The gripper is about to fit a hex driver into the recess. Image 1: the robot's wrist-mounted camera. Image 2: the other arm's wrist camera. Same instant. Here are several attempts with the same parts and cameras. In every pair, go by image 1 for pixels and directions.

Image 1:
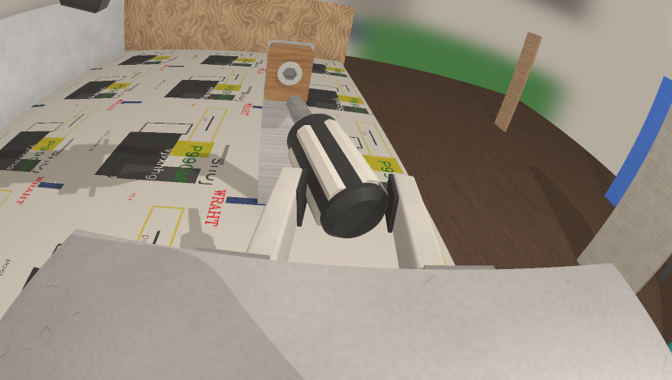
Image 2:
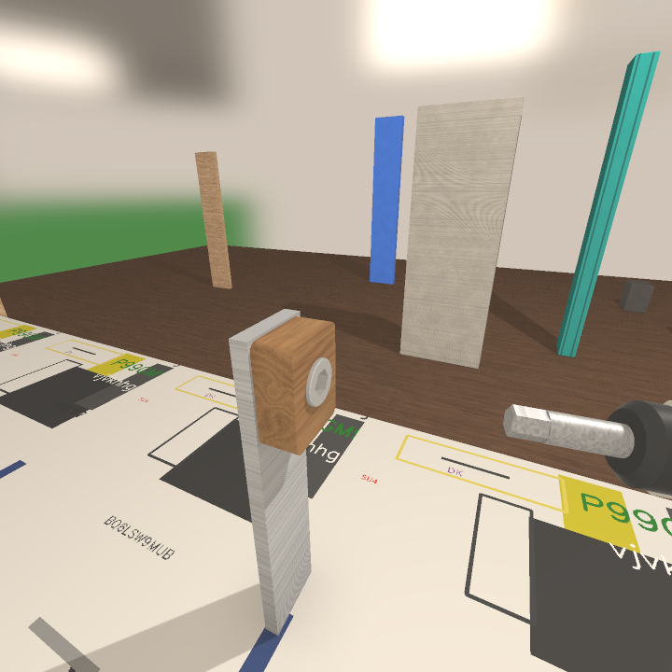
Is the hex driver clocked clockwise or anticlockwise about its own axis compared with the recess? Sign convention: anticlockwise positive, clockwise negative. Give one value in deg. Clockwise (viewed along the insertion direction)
7
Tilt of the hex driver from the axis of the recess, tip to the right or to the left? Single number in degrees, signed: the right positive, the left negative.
-12
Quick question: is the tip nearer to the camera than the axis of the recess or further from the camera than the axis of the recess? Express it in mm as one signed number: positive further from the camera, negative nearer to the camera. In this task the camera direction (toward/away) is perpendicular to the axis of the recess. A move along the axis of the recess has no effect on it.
-1
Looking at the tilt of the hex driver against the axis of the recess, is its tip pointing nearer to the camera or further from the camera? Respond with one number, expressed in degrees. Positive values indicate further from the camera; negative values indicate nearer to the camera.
-8
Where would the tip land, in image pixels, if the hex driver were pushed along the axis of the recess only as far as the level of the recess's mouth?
(291, 72)

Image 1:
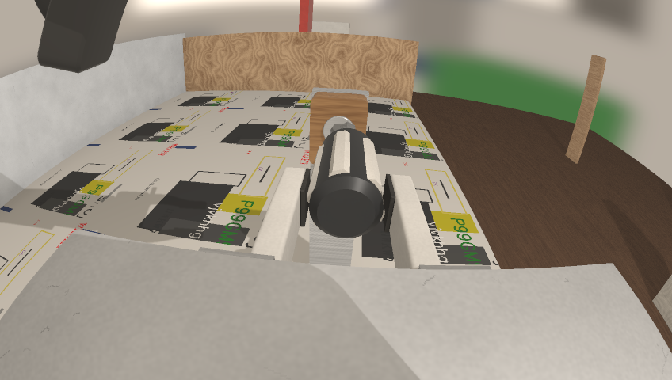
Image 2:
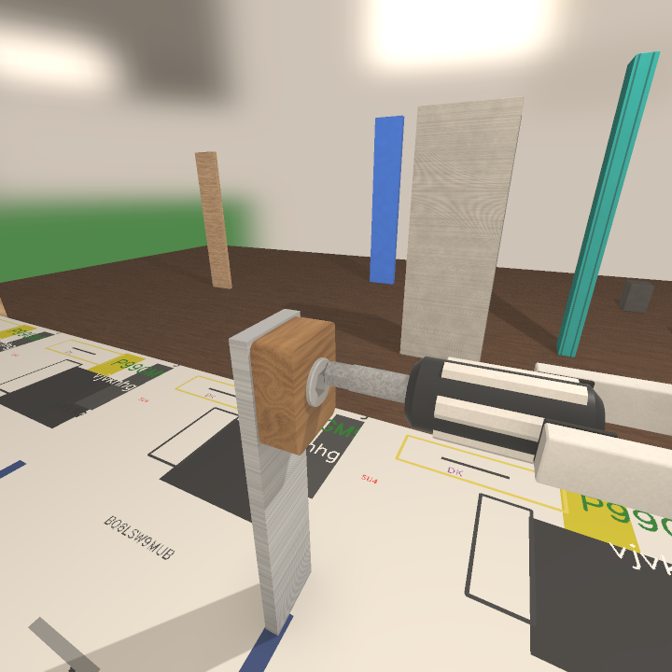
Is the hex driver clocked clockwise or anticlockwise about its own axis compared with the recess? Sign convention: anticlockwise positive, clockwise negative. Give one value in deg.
-23
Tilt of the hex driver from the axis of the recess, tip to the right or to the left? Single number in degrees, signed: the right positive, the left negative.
0
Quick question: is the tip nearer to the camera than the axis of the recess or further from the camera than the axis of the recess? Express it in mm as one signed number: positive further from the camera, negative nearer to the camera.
-2
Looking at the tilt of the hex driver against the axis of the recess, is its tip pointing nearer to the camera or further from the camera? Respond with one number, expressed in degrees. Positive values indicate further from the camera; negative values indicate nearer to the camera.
0
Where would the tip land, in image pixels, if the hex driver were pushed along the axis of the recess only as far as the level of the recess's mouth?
(347, 129)

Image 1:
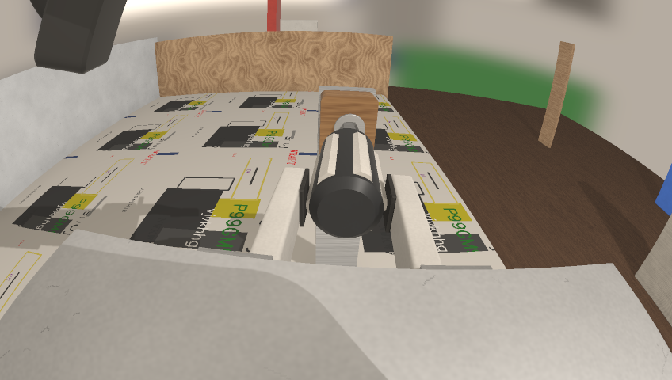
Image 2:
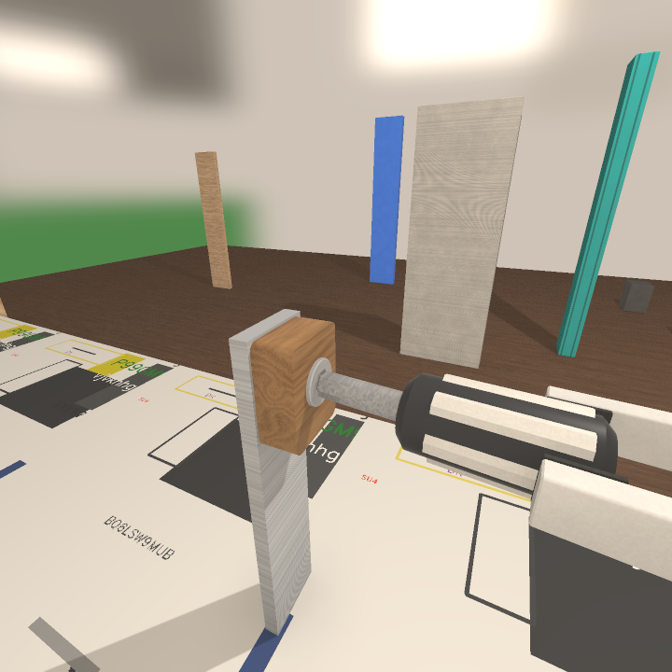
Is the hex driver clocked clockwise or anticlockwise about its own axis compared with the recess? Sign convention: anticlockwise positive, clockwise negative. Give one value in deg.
-1
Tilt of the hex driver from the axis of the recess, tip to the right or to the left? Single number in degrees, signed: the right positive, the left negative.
6
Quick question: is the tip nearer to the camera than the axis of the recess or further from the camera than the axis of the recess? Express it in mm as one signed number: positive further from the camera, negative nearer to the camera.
-1
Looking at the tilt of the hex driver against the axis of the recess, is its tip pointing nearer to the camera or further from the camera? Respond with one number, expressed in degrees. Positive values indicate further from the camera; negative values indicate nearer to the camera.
2
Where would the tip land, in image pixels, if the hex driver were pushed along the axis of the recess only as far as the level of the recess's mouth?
(347, 128)
